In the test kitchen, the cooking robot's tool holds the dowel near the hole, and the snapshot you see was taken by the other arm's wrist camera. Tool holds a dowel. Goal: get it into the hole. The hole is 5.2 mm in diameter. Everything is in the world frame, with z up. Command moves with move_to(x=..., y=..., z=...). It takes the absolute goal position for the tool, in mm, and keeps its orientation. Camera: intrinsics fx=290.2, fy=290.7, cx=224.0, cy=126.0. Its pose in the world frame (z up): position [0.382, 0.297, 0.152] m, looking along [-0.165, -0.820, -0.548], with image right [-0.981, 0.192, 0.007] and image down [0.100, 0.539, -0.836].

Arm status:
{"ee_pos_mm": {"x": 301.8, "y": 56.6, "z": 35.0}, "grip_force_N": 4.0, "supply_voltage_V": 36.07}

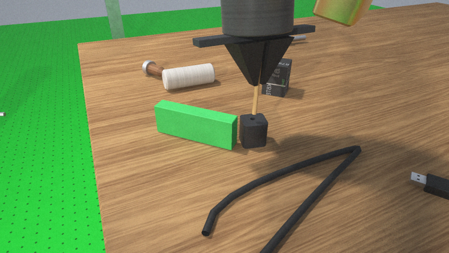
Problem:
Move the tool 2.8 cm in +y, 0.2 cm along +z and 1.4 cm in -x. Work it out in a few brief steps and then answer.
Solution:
Now at {"x": 301.8, "y": 56.6, "z": 35.0}
Move by {"x": -14.0, "y": 28.0, "z": 2.0}
x: 301.8 - 14.0 = 287.8
y: 56.6 + 28.0 = 84.6
z: 35.0 + 2.0 = 37.0
So: move_to(x=287.8, y=84.6, z=37.0)
